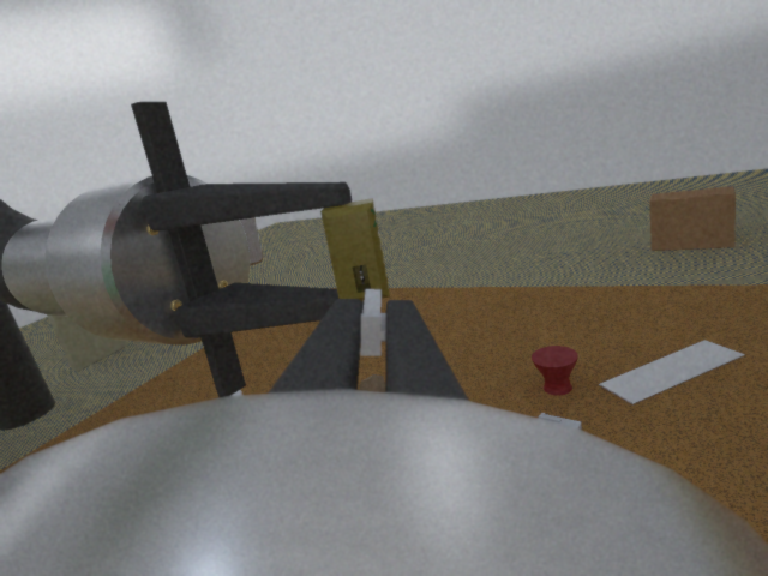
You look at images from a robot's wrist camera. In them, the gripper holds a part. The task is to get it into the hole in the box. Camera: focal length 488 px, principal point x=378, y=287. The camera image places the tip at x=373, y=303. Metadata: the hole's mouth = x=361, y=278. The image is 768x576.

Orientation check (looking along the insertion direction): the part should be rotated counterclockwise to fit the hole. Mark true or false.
True
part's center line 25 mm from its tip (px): x=371, y=335
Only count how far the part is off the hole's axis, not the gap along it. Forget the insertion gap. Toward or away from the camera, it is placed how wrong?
Too far away from the camera
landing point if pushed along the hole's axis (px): x=373, y=285
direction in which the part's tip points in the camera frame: [0.01, -0.29, 0.96]
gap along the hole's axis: 19.7 mm
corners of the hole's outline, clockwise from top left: x=352, y=266, x=366, y=264, x=371, y=290, x=357, y=293
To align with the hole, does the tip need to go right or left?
left
